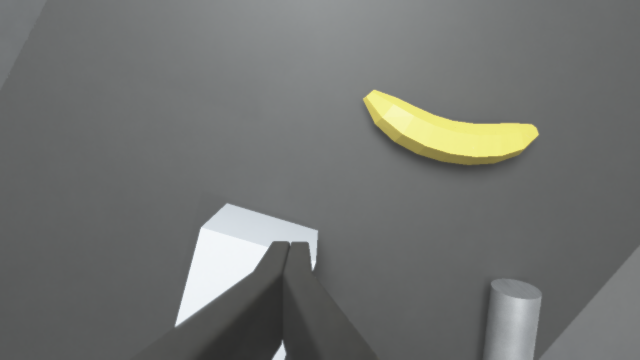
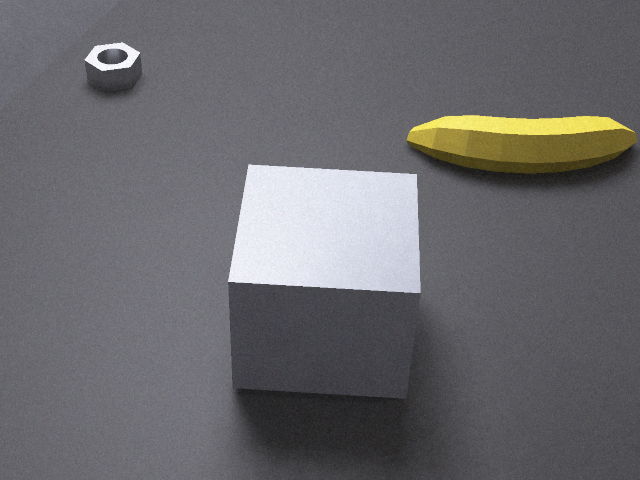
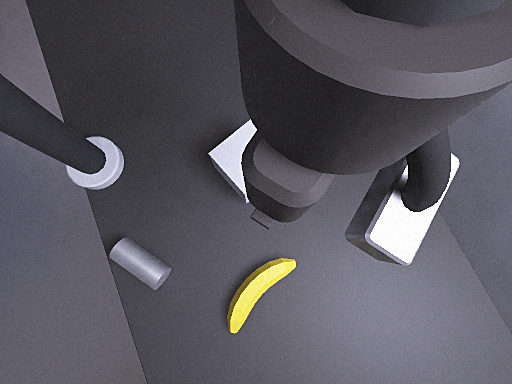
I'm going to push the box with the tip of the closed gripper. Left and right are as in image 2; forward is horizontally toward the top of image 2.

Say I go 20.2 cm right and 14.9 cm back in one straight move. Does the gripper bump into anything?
No.
